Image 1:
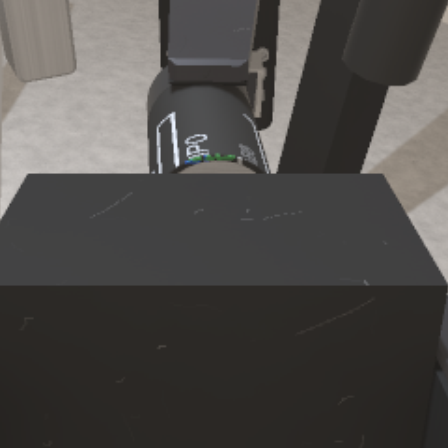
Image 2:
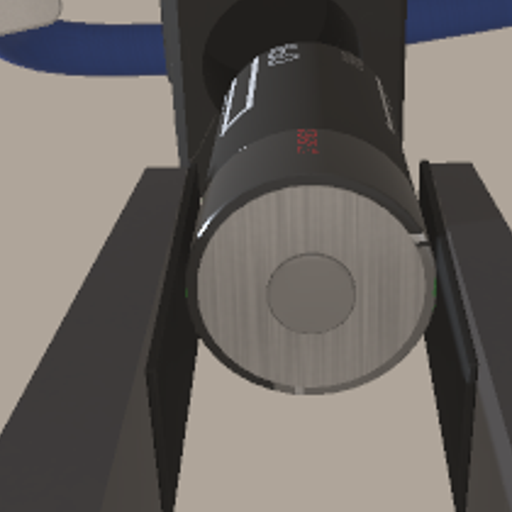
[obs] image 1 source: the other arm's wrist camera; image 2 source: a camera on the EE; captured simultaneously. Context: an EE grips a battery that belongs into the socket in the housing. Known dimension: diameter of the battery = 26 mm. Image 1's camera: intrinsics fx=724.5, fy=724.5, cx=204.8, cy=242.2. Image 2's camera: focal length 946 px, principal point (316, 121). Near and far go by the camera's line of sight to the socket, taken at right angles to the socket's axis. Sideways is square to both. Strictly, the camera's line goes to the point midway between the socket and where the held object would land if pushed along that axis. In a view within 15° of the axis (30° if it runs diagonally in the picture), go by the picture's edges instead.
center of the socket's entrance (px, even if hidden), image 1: (216, 275)
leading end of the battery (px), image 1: (214, 211)
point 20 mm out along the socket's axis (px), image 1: (214, 224)
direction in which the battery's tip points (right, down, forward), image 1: [0.08, 0.59, -0.80]
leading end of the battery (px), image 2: (306, 124)
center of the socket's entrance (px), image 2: (283, 64)
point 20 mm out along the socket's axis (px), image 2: (302, 108)
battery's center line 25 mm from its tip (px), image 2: (308, 191)
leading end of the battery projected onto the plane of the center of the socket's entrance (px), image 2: (281, 64)
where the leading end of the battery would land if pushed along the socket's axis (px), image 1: (216, 274)
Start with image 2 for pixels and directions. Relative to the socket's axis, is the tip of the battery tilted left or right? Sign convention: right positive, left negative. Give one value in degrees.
7
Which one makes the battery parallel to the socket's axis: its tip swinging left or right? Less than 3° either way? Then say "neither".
left
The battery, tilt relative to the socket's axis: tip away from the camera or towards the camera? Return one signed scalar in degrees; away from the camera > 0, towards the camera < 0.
7
